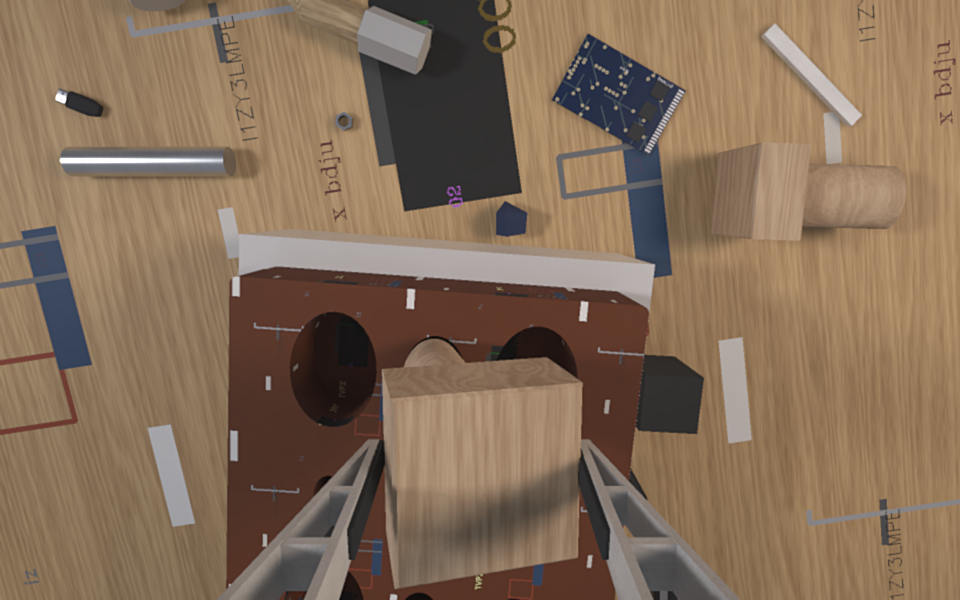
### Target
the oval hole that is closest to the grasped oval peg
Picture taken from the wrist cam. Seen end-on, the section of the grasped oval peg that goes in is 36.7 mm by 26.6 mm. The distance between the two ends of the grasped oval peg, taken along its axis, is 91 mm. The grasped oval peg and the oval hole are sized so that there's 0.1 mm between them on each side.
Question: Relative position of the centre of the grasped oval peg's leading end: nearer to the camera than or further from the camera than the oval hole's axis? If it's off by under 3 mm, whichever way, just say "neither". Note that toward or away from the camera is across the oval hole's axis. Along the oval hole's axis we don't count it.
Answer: neither
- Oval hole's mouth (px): (434,377)
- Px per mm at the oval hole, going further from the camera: 2.2
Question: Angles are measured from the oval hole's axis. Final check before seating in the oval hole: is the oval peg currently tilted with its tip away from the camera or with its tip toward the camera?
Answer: It is tilted with its tip 4° away from the camera.
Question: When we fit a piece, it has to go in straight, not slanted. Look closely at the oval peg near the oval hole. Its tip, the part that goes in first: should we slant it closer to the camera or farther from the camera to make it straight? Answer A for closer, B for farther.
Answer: A
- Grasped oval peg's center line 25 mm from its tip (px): (444,400)
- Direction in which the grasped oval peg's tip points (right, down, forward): [-0.25, -0.13, 0.96]
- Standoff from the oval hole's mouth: 5.3 mm
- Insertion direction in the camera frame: [-0.01, -0.14, 0.99]
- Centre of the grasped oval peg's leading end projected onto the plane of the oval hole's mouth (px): (434,377)
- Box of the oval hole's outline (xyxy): [403, 336, 465, 417]
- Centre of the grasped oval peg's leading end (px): (433,381)
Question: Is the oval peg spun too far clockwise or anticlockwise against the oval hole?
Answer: anticlockwise
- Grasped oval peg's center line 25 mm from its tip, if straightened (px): (428,401)
